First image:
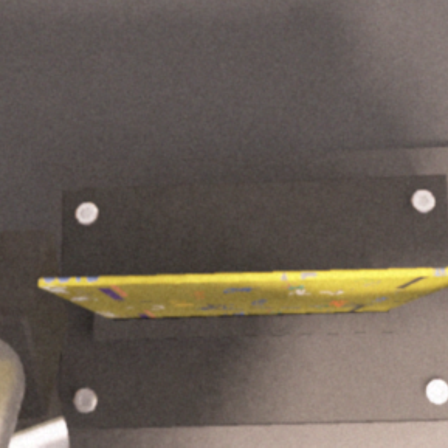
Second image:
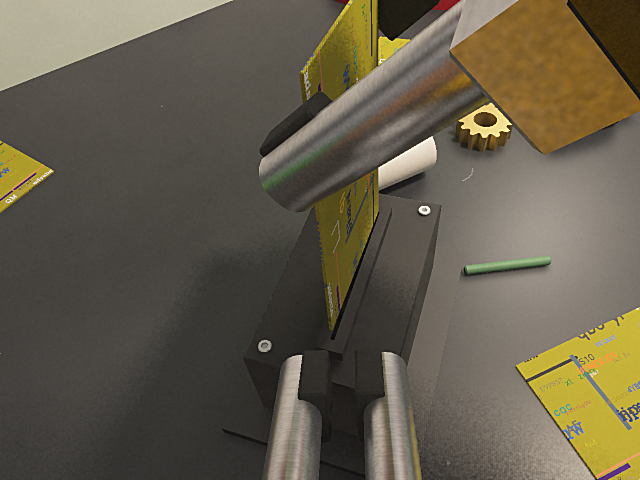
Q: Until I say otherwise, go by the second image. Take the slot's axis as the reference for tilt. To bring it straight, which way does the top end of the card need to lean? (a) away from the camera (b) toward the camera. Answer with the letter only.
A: b
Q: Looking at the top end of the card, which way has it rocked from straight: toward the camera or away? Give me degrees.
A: Away from the camera, 5°
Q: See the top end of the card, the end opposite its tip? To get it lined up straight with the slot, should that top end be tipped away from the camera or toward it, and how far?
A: Toward the camera, 5 degrees.
